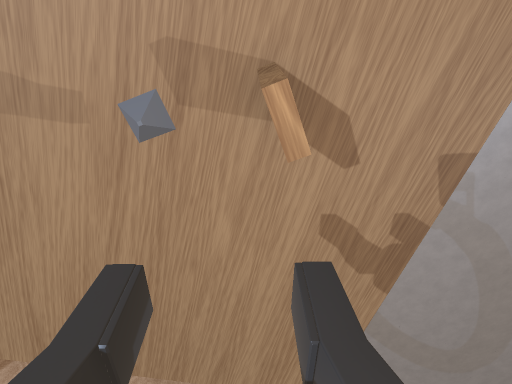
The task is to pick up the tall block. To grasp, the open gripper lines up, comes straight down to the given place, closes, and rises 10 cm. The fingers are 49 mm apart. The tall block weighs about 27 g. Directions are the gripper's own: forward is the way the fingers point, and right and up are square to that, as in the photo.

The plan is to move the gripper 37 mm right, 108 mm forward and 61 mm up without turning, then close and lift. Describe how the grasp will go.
It's held firmly, and lifts cleanly.
